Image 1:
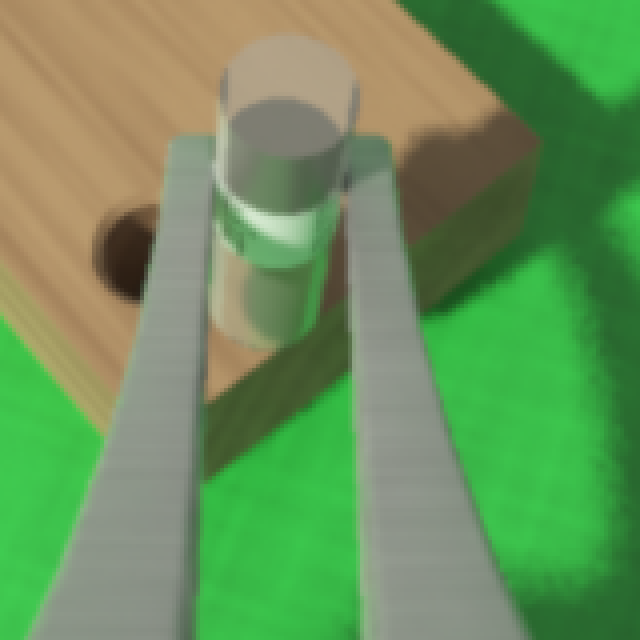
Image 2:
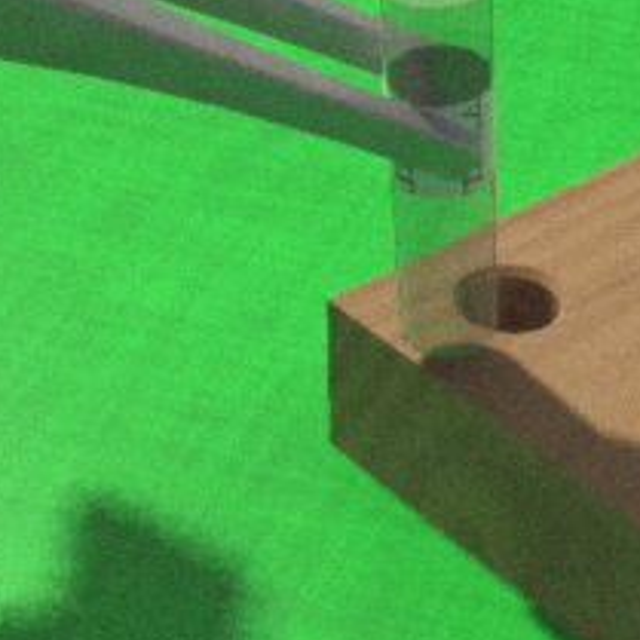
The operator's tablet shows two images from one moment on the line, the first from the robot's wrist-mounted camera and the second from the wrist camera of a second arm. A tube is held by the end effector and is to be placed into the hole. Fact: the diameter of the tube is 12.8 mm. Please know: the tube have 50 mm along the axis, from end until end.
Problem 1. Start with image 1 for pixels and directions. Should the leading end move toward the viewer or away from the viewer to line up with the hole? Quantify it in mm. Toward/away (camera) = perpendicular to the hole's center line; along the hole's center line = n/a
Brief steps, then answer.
Image 1: leading end at (264, 301), hole at (157, 248)
Image 2: leading end at (447, 329), hole at (510, 298)
Let g be the gap along the axis, d the offset away from image 1's camera, and s the offset to the right in image 1
s ≈ 11.9 mm
In image 1 it looks -7.6 mm out along the axis: 0.46 g + 0.89 d - 0.05 s = -7.6
In image 2 it looks -4.4 mm out along the axis: 0.82 g + 0.09 d - 0.56 s = -4.4
Solving: g = 3.8 mm, d = -9.9 mm
Final answer: Away, 9.9 mm

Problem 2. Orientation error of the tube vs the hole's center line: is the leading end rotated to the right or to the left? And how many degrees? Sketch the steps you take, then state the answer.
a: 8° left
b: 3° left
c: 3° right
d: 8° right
Leading end at (264, 301)
30 mm back along its center line: (278, 188)
If it were straight, that would be at (261, 173)
The difference has a component of 15.0 px to the right
At about 10.01 px/mm, that's 15.0 / 10.01 = 1.5 mm
Its top leans asin(1.5 / 30) = 3° that way, so its leading end points to the left
Final answer: b

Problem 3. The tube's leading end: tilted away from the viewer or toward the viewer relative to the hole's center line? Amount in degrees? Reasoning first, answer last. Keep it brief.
If it were straight, the tube would be seen about 25° from end-on
It's seen about 22° from end-on
Its top leans 25 - 22 = 3° toward the viewer, so its leading end points away from the viewer
Final answer: Away, 3°
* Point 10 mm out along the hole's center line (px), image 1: (152, 209)
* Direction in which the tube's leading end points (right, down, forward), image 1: [-0.06, 0.54, 0.84]
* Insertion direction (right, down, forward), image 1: [0.00, 0.59, 0.81]
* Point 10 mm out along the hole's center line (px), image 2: (513, 234)
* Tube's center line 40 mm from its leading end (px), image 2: (438, 53)
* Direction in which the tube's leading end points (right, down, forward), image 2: [0.03, 0.66, 0.75]
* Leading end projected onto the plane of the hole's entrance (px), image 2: (447, 354)
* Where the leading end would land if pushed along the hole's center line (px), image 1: (264, 315)
